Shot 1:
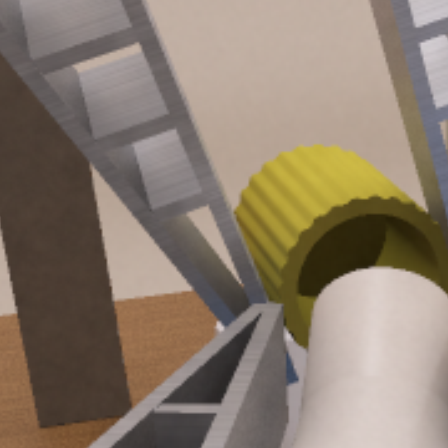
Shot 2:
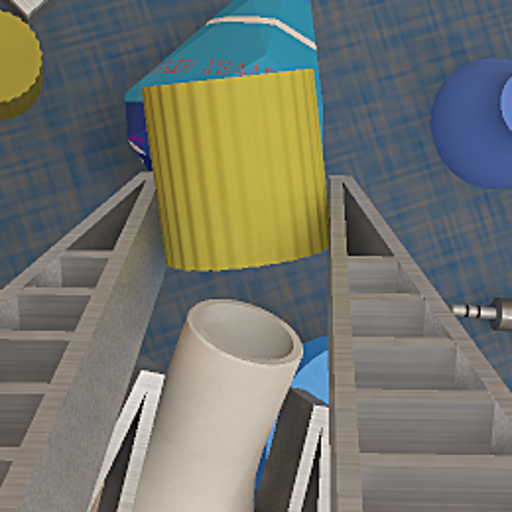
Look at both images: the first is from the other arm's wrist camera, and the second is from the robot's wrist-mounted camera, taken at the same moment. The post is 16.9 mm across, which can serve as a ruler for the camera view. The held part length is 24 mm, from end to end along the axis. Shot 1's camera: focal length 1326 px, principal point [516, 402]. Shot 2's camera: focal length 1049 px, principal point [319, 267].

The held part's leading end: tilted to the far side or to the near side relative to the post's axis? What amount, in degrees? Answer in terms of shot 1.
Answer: 23° to the near side

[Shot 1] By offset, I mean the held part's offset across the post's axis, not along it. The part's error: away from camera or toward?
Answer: Away from the camera.

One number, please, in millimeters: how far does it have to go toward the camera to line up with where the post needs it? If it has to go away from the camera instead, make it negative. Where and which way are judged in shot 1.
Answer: +4 mm

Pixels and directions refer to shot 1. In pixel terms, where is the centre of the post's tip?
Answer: [385, 320]

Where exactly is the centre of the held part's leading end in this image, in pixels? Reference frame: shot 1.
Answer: [369, 285]

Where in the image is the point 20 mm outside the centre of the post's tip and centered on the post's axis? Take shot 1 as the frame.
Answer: [392, 211]

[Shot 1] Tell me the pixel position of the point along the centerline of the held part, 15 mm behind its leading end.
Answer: [333, 246]

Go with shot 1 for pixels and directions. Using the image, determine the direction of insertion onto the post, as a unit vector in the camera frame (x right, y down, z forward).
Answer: [0.02, 0.73, -0.68]

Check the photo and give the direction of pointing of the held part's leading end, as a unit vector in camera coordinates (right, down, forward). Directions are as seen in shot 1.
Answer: [0.41, 0.42, -0.81]

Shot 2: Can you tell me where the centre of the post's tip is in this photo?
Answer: [246, 330]

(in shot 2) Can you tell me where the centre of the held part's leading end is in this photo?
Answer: [249, 252]

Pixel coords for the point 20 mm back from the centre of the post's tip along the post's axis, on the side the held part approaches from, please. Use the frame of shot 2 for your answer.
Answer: [295, 204]

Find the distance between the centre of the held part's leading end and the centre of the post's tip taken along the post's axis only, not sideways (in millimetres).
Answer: 10

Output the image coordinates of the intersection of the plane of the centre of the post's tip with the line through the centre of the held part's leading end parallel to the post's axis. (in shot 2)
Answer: [226, 313]

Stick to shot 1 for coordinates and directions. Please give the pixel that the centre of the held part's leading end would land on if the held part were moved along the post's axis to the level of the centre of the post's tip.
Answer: [365, 342]

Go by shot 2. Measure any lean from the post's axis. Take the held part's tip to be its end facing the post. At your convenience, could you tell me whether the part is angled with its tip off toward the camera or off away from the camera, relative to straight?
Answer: Toward
